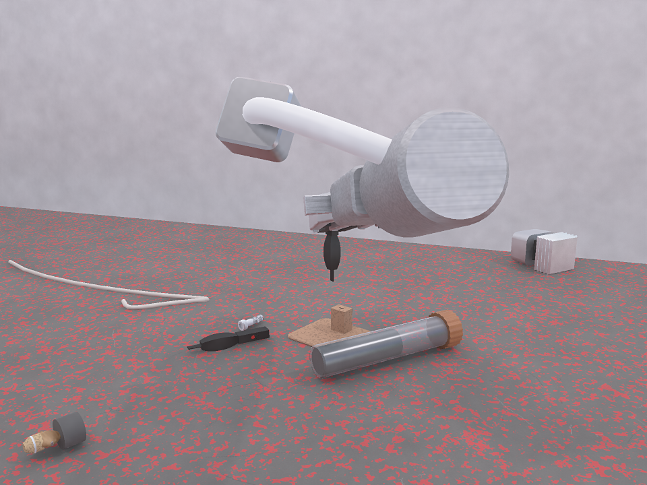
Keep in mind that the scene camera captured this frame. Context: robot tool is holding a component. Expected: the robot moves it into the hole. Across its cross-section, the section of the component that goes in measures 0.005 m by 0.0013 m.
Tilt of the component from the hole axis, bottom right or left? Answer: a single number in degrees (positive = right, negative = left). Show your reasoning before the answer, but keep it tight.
Bottom at (332, 280)
30 mm back along its center line: (332, 247)
If it were straight, that would be at (332, 247)
The difference has a component of 0.0 px left
At about 1.17 px/mm, that's 0.0 / 1.17 = 0.0 mm
Its upper end leans asin(0.0 / 30) = 0° that way
Final answer: 0
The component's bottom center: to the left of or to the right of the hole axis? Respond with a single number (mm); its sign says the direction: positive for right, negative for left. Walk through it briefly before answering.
Bottom at (332, 280), hole at (341, 308)
Gap along the axis ≈ 22.5 mm
Pushed straight in, it lands at (331, 305)
Its miss has a component of 9.6 px left
Scale that way ≈ 1.15 px/mm
Offset = 9.6 / 1.15 = 8.3 mm
Final answer: -8.3
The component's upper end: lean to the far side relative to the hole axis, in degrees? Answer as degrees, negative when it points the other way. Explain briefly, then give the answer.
If it were straight, the component would be seen about 72° from end-on
It's seen about 72° from end-on
Its upper end leans 72 - 72 = 0°
Final answer: 0
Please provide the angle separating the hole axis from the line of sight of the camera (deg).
69°
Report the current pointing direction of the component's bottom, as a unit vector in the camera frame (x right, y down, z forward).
[0.00, 0.97, 0.25]
